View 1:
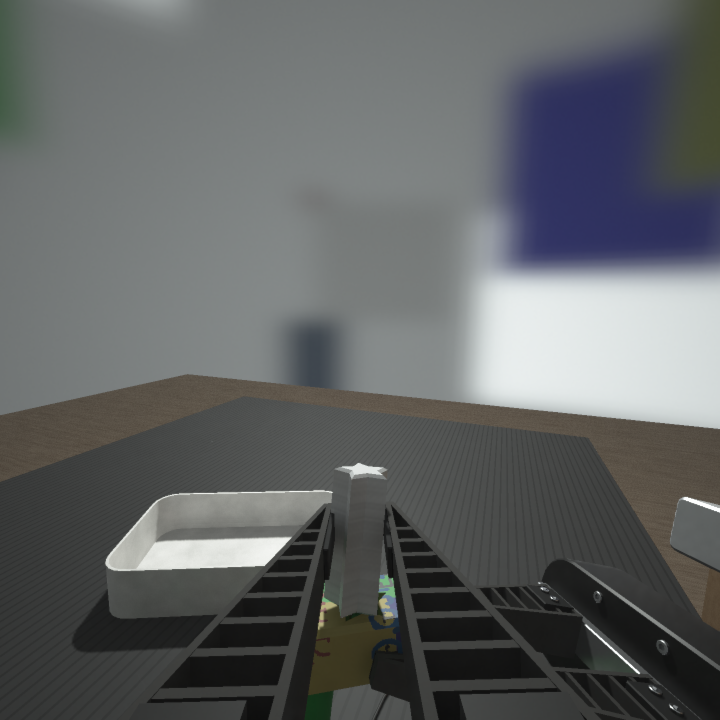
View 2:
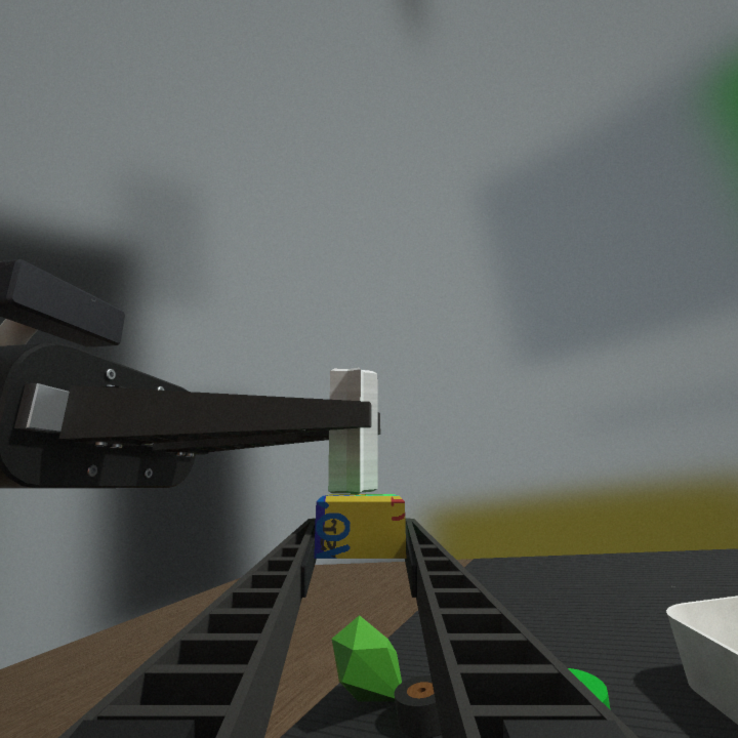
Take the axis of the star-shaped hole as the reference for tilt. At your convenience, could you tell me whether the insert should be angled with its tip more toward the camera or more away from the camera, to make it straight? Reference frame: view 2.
Toward
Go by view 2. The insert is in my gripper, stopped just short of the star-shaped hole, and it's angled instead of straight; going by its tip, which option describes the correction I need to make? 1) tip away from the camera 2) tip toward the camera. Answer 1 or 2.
2
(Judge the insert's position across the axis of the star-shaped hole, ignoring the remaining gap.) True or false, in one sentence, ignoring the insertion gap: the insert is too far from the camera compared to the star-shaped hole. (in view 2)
True, it is too far from the camera.
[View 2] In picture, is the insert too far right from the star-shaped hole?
No
